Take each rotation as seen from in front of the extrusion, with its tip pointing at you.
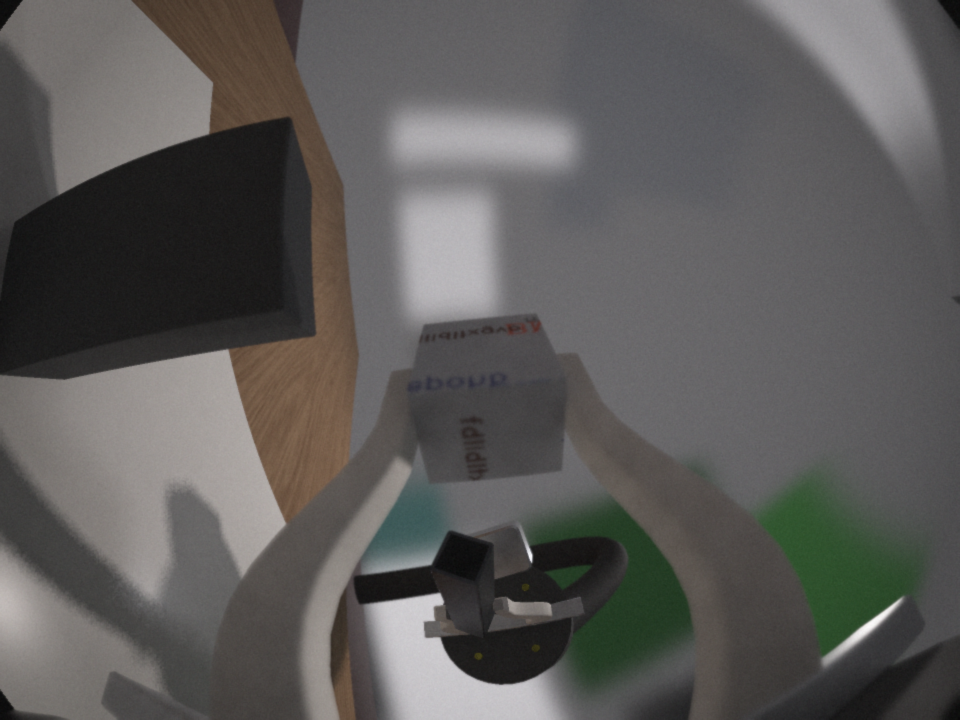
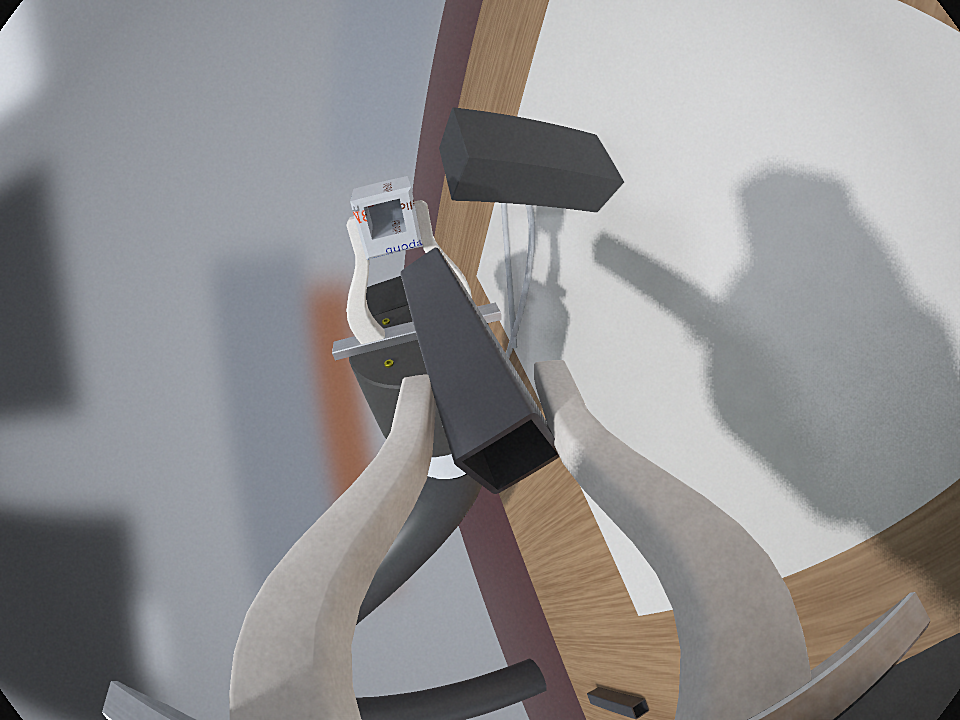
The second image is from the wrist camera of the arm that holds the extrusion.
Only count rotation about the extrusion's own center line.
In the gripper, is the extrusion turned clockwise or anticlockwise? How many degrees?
clockwise, 24°
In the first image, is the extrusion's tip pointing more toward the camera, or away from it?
toward
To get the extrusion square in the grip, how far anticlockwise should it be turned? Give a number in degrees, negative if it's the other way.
24
